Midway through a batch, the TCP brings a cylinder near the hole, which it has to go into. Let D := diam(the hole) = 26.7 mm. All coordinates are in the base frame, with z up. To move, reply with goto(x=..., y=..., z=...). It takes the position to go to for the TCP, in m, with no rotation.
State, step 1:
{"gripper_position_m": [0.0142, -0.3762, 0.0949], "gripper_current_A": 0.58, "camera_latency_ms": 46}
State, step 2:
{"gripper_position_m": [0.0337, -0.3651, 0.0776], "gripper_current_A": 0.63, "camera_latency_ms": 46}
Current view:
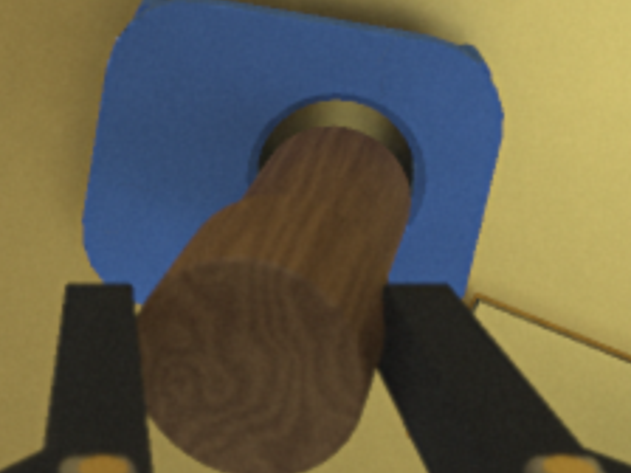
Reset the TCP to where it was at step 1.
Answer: goto(x=0.0142, y=-0.3762, z=0.0949)

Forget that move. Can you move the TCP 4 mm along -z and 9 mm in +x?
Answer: goto(x=0.0427, y=-0.3651, z=0.0736)
